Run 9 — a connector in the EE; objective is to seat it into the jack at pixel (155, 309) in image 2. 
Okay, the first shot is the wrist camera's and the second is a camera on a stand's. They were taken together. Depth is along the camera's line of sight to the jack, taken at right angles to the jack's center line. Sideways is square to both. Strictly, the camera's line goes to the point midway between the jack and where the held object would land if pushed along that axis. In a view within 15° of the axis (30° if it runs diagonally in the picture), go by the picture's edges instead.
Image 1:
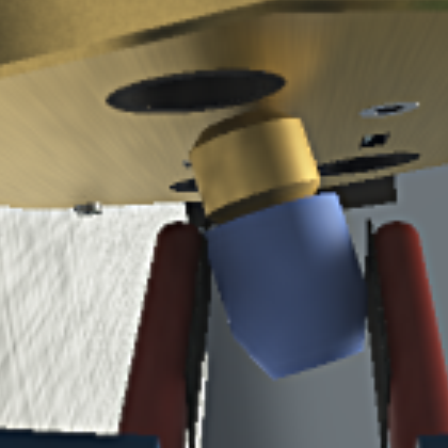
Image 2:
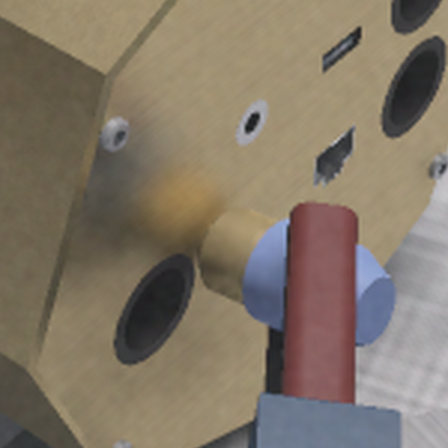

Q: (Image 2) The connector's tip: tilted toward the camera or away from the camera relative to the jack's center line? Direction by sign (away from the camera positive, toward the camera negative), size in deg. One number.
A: +9

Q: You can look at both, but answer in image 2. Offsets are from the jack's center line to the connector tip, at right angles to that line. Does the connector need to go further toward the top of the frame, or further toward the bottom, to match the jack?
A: Further toward the bottom

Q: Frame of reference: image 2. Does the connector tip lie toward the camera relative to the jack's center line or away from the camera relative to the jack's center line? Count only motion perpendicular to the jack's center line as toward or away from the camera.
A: away

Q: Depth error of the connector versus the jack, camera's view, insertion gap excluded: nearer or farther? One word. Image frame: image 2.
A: farther

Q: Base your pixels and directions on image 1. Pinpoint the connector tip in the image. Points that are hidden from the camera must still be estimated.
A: (239, 122)

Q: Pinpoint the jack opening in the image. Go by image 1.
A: (196, 93)

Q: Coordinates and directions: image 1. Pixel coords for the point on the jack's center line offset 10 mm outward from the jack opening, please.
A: (204, 170)

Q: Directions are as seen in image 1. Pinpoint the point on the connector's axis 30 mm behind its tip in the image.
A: (304, 325)

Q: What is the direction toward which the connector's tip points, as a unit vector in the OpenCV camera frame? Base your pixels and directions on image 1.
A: [-0.31, -0.91, 0.29]

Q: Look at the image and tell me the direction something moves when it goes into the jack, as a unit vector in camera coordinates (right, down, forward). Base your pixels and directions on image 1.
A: [-0.13, -0.95, 0.29]

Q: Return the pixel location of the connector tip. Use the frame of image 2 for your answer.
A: (218, 245)

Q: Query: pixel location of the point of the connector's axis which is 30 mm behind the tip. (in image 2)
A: (347, 299)

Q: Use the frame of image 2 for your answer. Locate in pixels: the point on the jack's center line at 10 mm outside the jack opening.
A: (197, 336)

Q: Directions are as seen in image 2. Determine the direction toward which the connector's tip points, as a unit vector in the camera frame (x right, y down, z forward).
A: [-0.72, -0.27, 0.64]

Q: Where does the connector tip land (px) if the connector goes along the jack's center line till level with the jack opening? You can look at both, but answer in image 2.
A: (213, 242)

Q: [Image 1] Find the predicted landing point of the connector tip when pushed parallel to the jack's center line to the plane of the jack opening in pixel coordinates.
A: (238, 114)

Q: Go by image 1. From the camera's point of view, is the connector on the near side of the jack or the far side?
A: The far side.

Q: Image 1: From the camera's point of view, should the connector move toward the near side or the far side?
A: Toward the near side.
